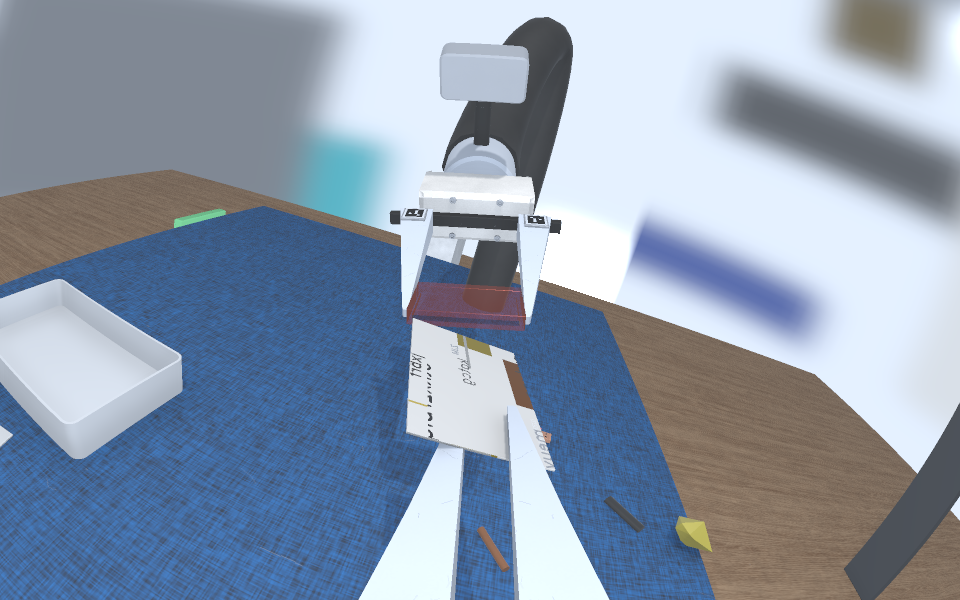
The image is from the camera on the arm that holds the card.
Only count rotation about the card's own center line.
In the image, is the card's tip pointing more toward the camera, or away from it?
away
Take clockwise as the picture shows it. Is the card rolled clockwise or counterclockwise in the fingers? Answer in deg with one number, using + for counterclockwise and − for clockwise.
-24.3
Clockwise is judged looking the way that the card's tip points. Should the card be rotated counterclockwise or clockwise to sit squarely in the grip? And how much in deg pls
counterclockwise, 24.3°
